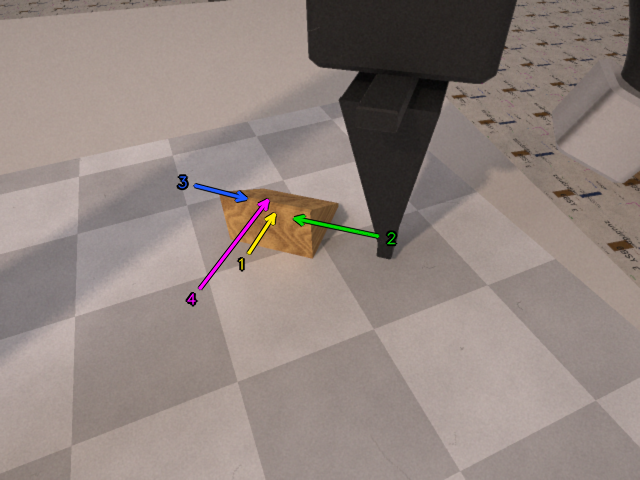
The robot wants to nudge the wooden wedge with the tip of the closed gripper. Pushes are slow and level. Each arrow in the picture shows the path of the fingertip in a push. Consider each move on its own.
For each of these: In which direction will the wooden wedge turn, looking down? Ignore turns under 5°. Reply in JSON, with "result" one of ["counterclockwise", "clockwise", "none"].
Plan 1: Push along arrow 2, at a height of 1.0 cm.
{"result": "none"}
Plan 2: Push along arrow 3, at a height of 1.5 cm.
{"result": "none"}
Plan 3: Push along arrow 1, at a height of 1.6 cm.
{"result": "none"}
